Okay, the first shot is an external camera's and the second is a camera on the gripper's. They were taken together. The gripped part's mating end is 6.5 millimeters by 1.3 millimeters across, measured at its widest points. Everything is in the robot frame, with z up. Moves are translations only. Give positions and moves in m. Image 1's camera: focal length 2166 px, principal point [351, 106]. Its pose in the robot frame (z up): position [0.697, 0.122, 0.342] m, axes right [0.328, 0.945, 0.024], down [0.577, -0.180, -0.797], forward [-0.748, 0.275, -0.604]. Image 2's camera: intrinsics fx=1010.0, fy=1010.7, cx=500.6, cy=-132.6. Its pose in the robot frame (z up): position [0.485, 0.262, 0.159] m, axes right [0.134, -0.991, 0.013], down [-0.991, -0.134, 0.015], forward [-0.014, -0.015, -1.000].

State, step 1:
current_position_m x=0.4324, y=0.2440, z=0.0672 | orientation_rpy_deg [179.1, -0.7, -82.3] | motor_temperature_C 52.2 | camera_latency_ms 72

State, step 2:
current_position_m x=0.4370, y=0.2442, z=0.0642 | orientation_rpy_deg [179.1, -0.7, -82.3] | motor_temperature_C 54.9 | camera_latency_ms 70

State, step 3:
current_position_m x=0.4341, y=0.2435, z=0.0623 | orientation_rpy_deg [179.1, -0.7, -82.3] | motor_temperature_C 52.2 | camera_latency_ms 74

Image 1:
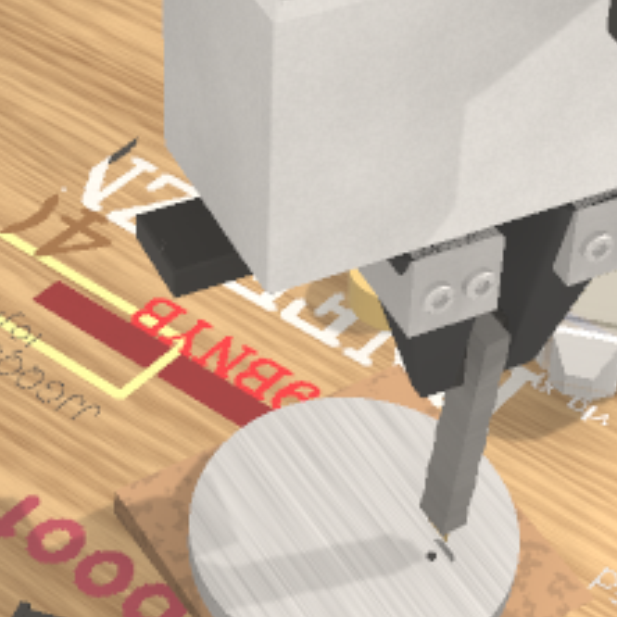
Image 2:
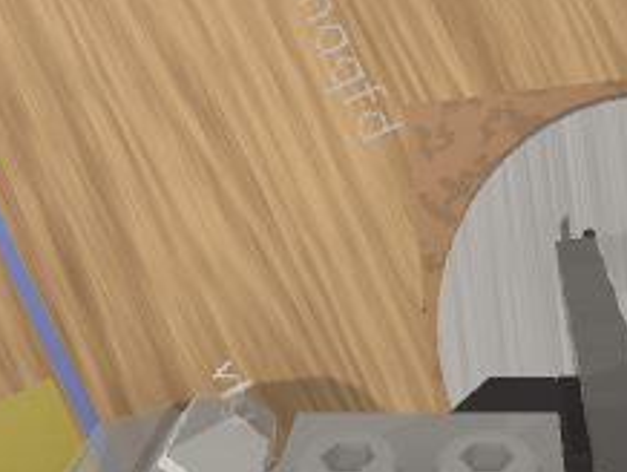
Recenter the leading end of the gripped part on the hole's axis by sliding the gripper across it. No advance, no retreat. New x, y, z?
x=0.4356, y=0.2449, z=0.0621

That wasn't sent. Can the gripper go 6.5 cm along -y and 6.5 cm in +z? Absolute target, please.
x=0.4341, y=0.1785, z=0.1273
